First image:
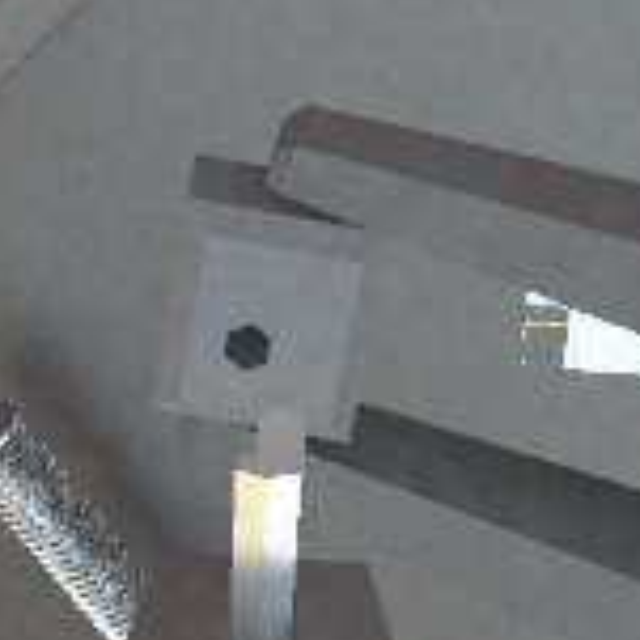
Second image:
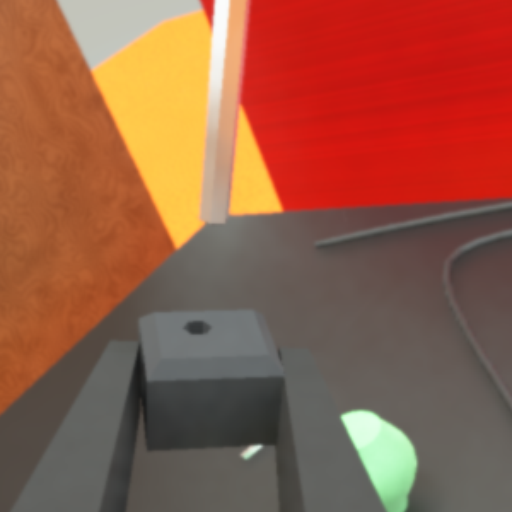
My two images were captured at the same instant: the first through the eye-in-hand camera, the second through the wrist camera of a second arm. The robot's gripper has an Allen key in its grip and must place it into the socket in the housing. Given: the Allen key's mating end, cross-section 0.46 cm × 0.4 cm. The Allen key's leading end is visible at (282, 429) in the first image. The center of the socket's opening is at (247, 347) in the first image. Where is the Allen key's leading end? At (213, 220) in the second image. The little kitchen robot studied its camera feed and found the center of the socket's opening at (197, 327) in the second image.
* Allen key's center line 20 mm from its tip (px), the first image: (273, 525)
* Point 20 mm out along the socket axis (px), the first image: (240, 435)
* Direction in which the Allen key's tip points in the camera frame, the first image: [0.01, -0.46, 0.89]
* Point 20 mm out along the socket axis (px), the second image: (202, 212)
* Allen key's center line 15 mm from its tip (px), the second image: (222, 116)
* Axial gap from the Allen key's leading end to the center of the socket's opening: 20.1 mm
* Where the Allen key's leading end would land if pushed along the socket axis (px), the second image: (208, 338)
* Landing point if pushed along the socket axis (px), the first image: (285, 340)
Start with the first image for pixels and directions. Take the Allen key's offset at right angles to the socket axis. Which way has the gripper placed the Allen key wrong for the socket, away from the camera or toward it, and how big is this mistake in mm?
Toward the camera, 0.9 mm.
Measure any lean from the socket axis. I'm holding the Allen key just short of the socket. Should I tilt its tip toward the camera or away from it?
Toward the camera.
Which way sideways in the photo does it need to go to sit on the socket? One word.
left
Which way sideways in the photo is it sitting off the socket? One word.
right
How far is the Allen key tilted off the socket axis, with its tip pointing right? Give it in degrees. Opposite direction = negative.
1
